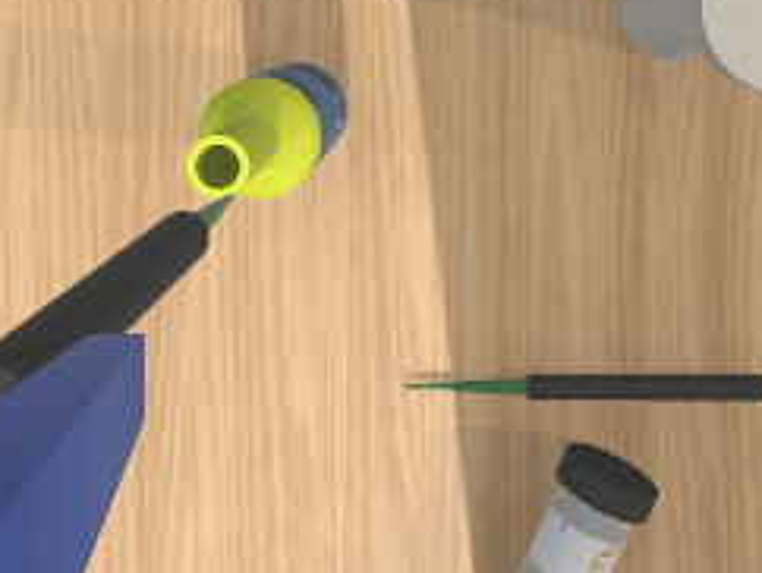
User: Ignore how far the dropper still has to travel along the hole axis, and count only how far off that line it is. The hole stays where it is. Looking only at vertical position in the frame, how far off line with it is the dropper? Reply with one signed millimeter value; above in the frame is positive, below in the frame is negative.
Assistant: -1.6 mm

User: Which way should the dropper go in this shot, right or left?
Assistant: It should go left.

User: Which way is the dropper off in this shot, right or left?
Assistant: It's off to the right.

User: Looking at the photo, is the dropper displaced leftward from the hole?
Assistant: No
